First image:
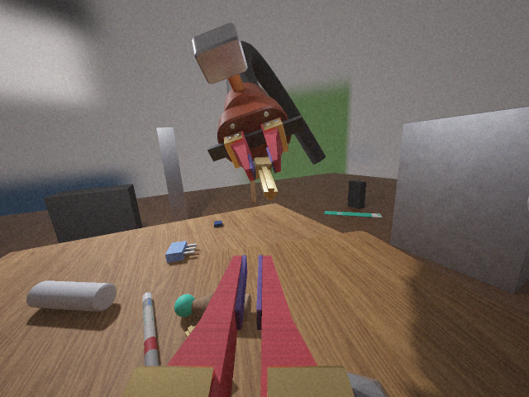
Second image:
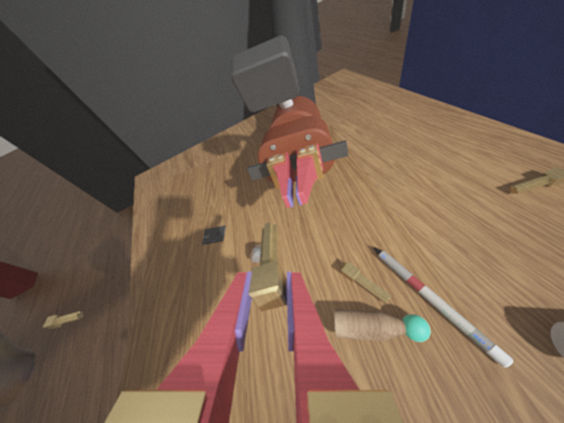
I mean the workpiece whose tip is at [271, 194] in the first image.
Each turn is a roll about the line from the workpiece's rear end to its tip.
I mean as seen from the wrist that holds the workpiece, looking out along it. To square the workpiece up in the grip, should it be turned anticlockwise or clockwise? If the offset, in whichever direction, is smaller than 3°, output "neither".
Clockwise
